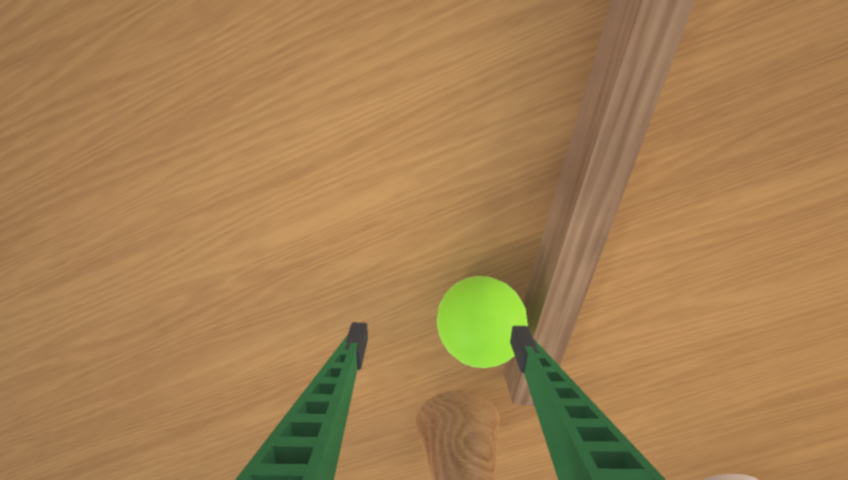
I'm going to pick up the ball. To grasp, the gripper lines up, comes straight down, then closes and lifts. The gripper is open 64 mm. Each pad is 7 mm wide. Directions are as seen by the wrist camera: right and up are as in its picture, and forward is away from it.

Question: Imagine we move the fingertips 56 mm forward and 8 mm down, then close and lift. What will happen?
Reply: A finger hits the ball on the way in.

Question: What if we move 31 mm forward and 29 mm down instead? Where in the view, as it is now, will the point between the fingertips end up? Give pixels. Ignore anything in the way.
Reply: [436, 371]

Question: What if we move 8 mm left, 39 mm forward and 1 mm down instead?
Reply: [422, 315]

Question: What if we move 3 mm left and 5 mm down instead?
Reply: [431, 344]

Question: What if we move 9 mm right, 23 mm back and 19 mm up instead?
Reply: [464, 300]
